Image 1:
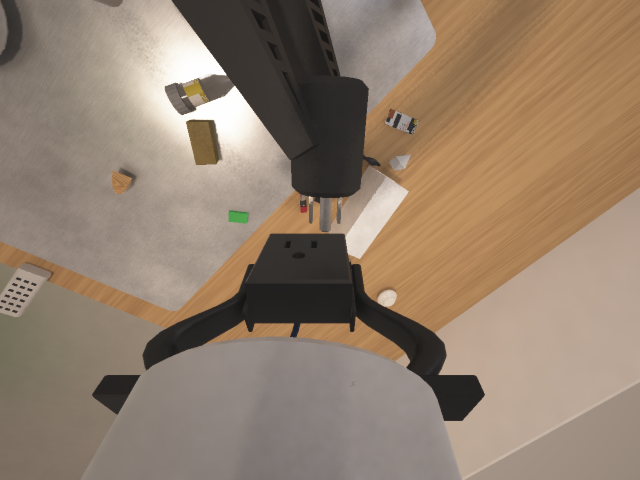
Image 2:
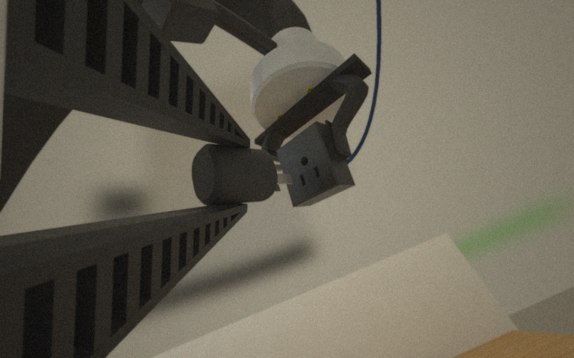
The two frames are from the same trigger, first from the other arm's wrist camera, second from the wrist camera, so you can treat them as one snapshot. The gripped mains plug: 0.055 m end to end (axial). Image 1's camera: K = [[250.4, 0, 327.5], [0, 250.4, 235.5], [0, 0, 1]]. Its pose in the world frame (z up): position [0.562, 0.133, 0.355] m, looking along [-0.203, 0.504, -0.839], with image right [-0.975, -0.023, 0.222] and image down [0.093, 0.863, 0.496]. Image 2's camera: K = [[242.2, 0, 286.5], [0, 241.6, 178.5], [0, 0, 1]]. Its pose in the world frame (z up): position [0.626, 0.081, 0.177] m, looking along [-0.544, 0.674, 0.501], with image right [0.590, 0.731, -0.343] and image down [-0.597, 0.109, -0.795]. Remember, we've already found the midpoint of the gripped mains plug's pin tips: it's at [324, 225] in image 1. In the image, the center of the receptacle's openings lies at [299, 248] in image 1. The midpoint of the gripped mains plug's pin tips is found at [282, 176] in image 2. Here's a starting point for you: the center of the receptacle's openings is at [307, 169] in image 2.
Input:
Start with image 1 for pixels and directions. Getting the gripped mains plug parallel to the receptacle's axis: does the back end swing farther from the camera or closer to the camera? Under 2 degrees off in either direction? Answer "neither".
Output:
neither
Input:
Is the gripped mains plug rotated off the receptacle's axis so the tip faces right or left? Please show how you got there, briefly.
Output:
Tip at [324, 225]
50 mm back along its center line: [328, 98]
If it were straight, that would be at [324, 98]
The difference has a component of 4.3 px right
At about 2.74 px/mm, that's 4.3 / 2.74 = 1.6 mm
Its back end leans asin(1.6 / 50) = 2° that way, so its tip points left
Answer: Left
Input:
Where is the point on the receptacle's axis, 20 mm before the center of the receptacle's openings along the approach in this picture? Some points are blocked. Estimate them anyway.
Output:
[297, 207]
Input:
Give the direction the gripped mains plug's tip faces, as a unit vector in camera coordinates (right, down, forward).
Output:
[-0.03, 0.91, 0.41]
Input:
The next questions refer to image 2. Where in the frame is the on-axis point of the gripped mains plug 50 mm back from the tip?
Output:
[211, 174]
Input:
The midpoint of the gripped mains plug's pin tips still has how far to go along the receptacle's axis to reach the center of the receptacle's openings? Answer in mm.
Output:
11.7 mm
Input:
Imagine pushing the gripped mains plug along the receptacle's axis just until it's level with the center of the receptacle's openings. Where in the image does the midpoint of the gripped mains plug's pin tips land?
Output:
[294, 176]
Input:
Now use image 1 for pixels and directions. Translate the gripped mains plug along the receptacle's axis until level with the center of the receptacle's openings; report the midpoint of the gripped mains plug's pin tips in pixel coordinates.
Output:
[325, 248]
